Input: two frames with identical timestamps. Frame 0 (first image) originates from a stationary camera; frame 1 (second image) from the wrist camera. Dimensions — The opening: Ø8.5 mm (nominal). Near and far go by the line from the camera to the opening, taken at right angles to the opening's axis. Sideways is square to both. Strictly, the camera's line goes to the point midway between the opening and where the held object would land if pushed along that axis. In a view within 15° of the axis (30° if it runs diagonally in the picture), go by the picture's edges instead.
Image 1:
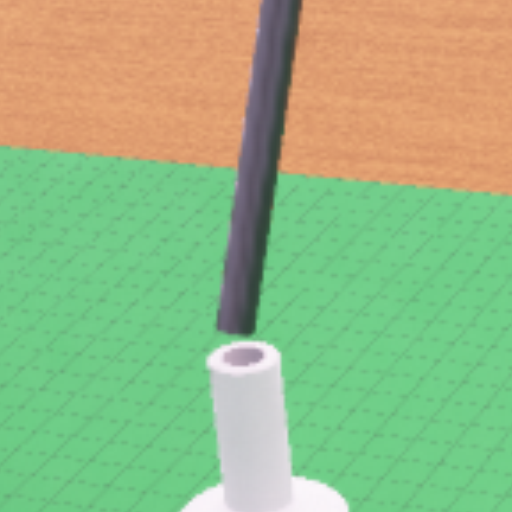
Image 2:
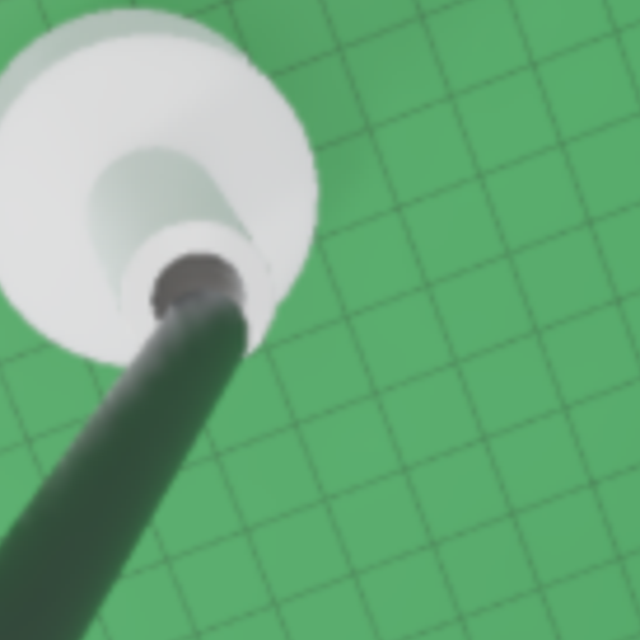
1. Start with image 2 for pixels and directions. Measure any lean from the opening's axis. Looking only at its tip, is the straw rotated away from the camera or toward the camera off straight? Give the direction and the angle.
Away from the camera, 9.3°
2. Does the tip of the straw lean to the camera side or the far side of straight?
It leans to the far side, by 9.3°.
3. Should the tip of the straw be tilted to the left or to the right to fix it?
The tip should be tilted to the left.
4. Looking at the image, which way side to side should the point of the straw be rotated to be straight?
Left
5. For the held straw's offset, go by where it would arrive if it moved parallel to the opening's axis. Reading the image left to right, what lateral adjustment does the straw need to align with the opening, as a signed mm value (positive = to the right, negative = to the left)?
+0.8 mm
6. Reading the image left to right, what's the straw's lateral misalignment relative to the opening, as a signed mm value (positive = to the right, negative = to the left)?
-0.8 mm
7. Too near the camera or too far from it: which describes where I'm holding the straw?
Too far from it.
